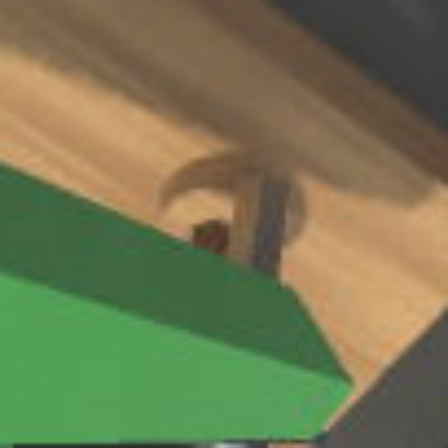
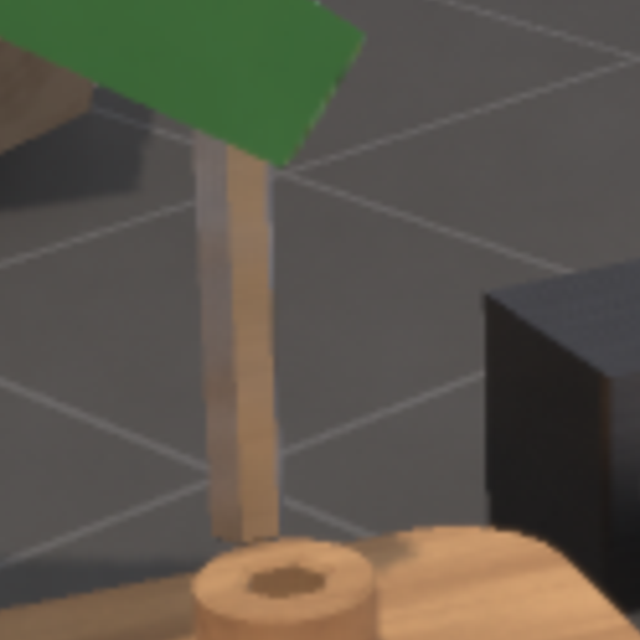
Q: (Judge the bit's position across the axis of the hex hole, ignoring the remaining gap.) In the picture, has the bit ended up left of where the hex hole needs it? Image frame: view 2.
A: Yes
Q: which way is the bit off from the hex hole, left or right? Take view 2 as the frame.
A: left
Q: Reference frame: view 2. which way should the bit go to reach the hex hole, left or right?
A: right
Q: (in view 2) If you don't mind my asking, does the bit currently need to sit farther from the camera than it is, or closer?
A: closer
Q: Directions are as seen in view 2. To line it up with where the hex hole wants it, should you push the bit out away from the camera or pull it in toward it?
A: Pull in
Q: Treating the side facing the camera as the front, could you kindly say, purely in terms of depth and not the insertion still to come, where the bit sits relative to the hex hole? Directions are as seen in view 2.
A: Behind it
